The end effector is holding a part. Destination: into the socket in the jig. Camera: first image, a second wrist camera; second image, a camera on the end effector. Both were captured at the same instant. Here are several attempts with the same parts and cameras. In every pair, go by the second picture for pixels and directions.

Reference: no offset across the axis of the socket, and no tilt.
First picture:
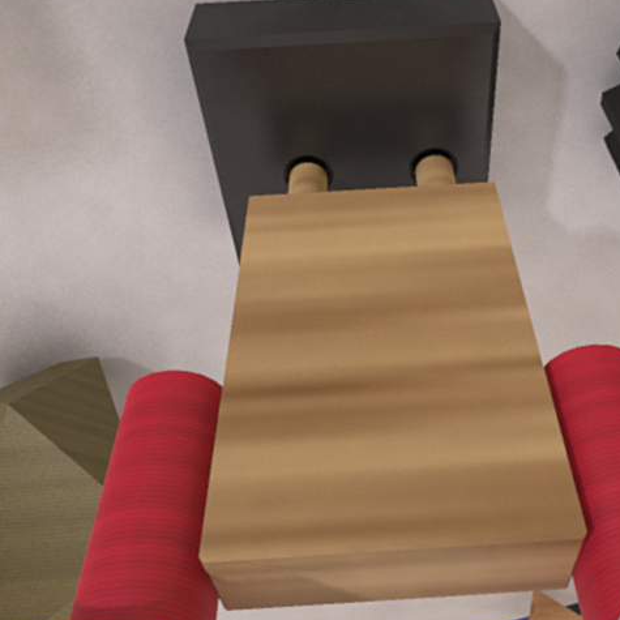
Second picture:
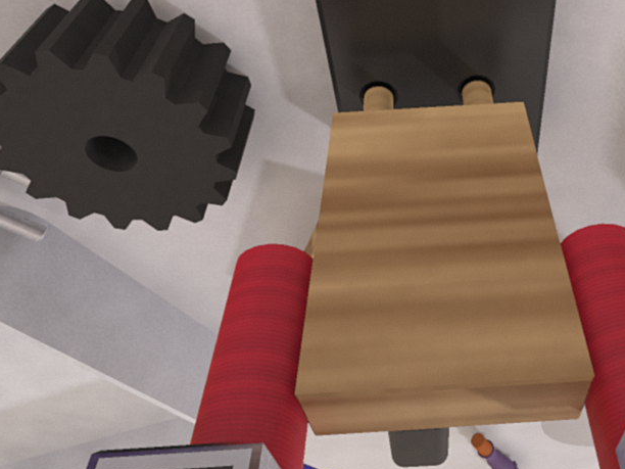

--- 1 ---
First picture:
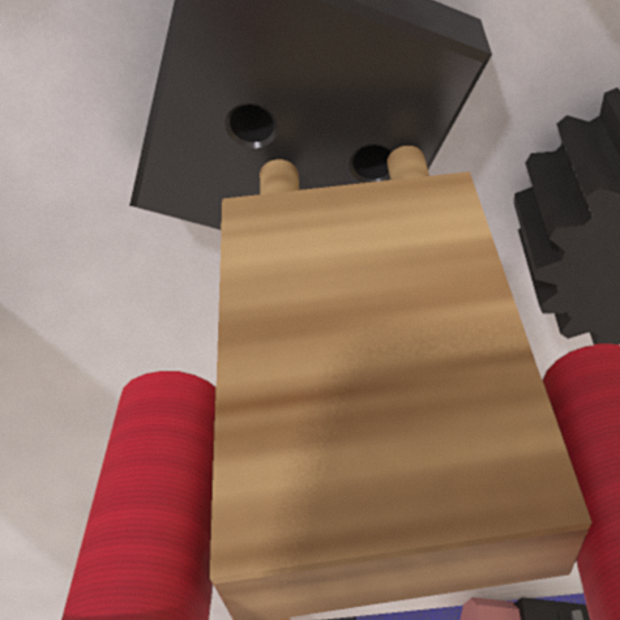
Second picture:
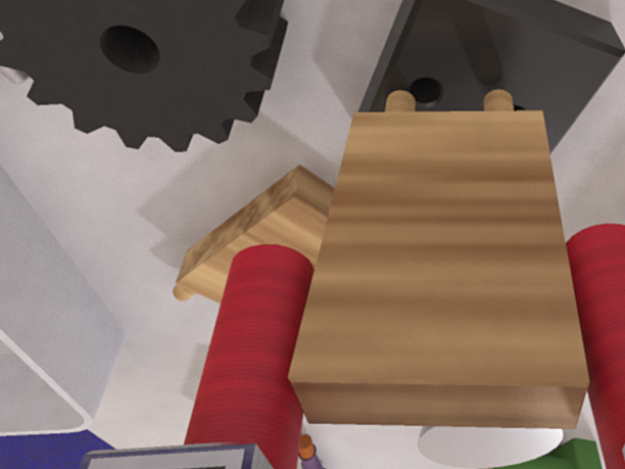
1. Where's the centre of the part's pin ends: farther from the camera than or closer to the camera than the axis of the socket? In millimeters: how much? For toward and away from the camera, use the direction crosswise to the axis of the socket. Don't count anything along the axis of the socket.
3.4 mm closer

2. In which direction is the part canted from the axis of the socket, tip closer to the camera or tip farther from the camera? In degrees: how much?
3° farther

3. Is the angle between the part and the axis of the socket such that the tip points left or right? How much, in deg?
5° right

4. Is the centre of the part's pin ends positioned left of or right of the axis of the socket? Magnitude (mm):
4.0 mm left

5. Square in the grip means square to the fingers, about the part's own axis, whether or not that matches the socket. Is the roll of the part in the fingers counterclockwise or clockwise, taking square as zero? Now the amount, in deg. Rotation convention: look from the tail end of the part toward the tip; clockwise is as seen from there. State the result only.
0°

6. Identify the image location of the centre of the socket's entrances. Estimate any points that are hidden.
(468, 105)

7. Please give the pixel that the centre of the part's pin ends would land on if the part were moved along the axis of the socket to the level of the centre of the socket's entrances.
(449, 95)
